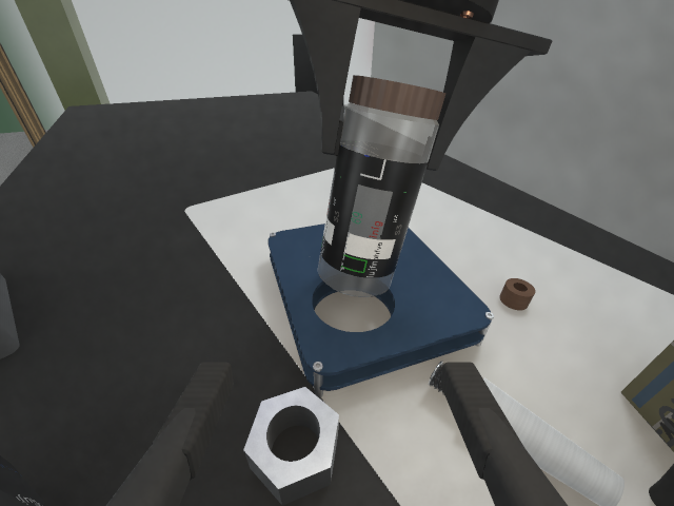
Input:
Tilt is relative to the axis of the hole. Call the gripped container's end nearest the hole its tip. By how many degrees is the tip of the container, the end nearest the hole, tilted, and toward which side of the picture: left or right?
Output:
8° to the left
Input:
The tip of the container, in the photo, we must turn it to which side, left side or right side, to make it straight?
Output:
right
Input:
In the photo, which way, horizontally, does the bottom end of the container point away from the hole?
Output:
Left
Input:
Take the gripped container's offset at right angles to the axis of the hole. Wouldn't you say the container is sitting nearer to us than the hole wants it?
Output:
No
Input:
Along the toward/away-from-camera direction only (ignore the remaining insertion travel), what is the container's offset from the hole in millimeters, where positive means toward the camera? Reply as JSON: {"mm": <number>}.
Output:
{"mm": -11.6}
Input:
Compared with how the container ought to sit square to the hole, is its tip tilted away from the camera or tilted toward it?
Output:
Toward it
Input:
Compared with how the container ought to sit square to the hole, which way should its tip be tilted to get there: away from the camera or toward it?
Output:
Away from the camera
